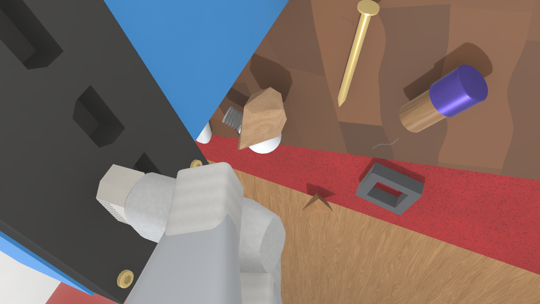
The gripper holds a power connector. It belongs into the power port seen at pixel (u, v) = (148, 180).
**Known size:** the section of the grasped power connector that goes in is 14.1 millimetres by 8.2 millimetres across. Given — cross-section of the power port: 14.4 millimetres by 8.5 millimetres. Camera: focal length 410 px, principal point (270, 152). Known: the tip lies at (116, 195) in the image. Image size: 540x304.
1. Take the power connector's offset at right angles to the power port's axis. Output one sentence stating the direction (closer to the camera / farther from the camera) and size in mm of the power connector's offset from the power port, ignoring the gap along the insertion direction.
The power connector is 14.3 mm closer to the camera.
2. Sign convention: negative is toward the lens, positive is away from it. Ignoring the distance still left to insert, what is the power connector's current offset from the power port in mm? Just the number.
-14.3
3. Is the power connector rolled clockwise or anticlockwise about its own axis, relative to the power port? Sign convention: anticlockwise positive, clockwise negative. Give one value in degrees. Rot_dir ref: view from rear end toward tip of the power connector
0
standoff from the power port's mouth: 0.54 cm
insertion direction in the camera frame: [-0.87, -0.13, 0.48]
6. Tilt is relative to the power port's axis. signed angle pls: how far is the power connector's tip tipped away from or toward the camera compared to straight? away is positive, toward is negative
-5°
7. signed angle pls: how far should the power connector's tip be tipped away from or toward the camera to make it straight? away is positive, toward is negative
+5°
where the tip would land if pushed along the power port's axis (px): (101, 191)
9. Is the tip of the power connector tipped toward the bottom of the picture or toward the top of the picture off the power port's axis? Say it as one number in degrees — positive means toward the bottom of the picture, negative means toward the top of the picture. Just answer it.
-2
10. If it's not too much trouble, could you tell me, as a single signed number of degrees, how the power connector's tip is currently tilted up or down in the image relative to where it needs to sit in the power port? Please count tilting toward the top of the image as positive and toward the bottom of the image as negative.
+2°
